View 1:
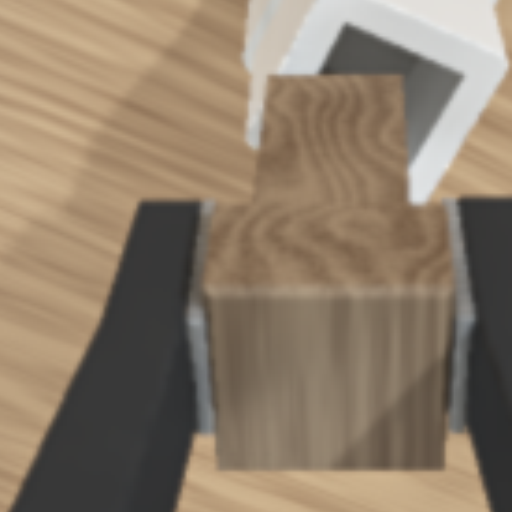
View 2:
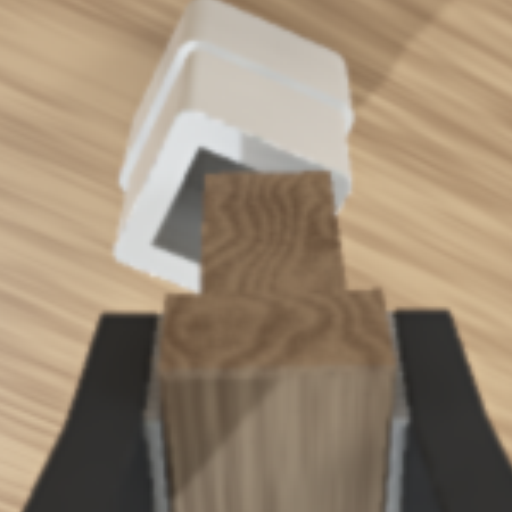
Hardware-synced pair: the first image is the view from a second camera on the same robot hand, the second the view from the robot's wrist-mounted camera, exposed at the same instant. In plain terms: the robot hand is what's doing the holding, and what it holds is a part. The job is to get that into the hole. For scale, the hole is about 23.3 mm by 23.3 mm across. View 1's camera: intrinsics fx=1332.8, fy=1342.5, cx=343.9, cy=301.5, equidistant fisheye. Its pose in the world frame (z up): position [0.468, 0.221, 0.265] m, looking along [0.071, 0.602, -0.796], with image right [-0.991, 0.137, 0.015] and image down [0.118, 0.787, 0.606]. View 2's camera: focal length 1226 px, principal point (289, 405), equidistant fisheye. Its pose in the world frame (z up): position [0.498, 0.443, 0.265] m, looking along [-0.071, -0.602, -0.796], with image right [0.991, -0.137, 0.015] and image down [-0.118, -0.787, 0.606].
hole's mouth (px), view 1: (375, 102)
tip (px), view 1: (335, 133)
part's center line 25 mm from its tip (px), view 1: (333, 213)
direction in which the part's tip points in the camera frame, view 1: [0.01, -0.60, 0.80]
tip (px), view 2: (268, 226)
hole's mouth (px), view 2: (230, 219)
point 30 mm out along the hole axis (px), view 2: (226, 304)
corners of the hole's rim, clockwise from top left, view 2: (199, 146), (313, 193), (260, 288), (150, 245)
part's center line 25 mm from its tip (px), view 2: (271, 300)
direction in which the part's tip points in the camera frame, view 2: [-0.04, -0.61, 0.79]
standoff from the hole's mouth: 7 mm
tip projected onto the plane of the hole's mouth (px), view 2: (268, 209)
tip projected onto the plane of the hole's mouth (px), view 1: (334, 113)
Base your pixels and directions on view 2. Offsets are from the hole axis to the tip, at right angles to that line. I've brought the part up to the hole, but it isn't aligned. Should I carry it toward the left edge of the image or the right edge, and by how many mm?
The left edge, 7 mm
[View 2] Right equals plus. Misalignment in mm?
7 mm
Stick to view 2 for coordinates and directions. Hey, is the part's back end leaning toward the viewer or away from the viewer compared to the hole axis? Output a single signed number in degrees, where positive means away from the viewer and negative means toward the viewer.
+1
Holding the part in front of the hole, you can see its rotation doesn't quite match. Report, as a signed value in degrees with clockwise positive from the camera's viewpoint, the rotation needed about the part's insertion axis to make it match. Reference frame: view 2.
+26 degrees
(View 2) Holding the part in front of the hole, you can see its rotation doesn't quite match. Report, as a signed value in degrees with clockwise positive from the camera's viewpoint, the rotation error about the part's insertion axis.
-26 degrees
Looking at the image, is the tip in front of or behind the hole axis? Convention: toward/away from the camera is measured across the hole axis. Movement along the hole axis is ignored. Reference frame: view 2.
in front
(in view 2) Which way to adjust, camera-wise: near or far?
Far.
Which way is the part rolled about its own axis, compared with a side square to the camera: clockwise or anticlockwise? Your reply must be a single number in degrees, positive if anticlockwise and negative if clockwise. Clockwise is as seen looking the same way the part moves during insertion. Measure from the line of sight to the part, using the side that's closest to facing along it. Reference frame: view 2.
-2
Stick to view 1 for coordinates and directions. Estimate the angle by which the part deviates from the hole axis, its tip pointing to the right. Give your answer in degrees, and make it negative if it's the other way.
+1
